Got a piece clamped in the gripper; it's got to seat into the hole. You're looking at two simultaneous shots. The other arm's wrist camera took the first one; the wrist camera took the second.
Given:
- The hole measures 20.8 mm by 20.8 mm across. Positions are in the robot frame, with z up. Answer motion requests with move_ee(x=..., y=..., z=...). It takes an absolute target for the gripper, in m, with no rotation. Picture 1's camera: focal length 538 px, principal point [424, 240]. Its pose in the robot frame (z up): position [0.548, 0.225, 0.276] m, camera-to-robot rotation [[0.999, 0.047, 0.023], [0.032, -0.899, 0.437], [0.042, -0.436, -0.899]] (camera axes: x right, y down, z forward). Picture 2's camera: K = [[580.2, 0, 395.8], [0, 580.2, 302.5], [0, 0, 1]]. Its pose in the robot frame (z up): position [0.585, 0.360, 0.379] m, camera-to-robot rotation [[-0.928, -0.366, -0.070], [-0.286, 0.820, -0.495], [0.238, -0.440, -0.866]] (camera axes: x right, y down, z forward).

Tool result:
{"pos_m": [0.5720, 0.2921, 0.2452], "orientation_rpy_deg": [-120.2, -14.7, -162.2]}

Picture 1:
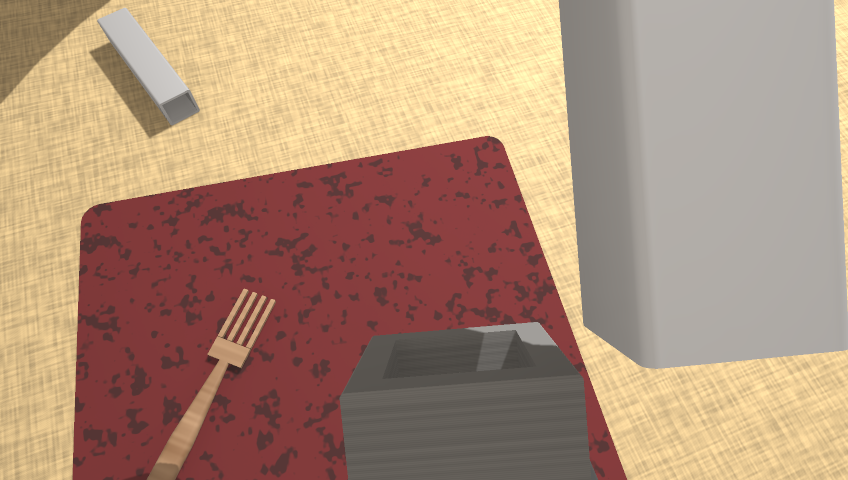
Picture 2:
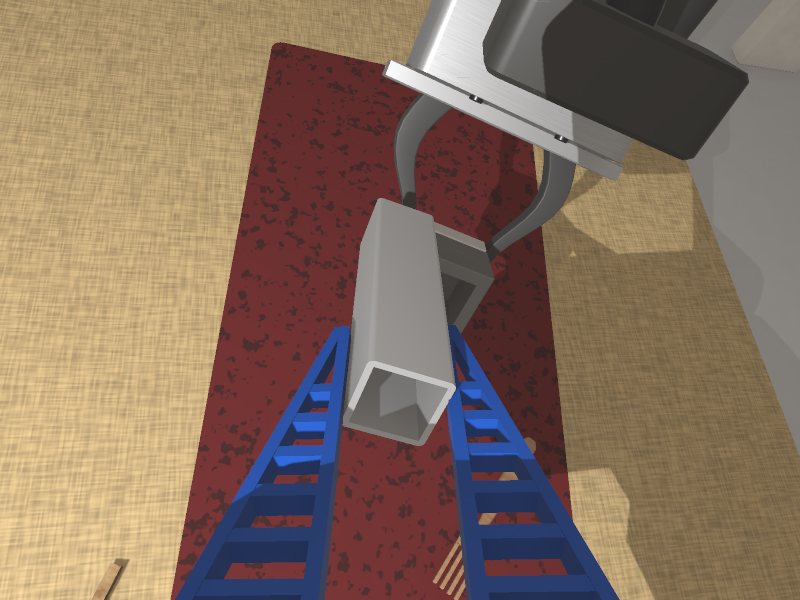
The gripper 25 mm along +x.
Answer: move_ee(x=0.5970, y=0.2921, z=0.2452)
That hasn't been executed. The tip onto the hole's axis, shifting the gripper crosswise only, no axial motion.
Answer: move_ee(x=0.5467, y=0.3001, z=0.2237)
